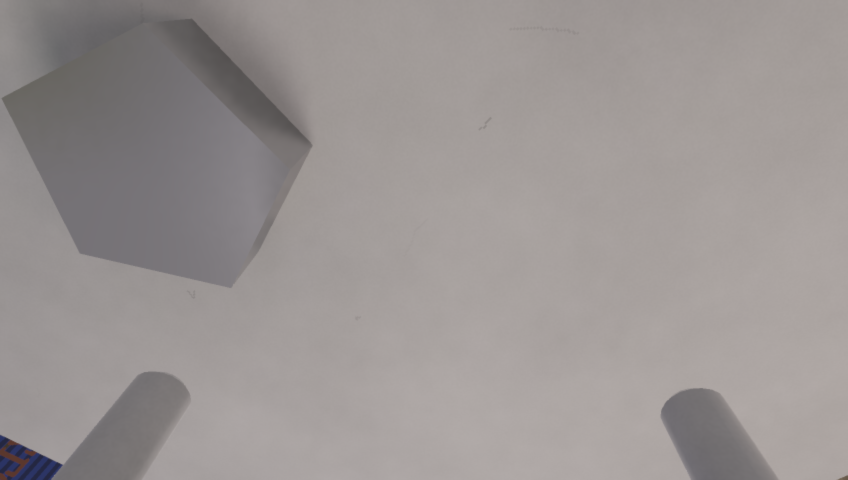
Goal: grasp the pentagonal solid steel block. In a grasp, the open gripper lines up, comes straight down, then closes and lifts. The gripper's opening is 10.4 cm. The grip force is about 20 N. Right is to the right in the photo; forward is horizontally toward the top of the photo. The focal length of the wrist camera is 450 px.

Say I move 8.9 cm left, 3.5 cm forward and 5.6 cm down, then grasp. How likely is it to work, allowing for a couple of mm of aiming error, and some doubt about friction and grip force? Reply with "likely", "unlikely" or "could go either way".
likely

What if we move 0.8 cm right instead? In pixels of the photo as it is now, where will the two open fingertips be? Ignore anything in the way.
(229, 390) and (698, 405)

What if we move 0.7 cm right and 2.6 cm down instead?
(264, 318) and (647, 328)

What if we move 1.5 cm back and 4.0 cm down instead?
(266, 327) and (594, 335)

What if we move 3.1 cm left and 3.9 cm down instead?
(157, 288) and (497, 295)

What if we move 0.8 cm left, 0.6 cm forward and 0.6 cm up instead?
(135, 391) and (637, 407)

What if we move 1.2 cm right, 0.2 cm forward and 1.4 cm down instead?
(266, 342) and (690, 353)

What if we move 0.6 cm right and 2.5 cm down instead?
(260, 321) and (645, 330)
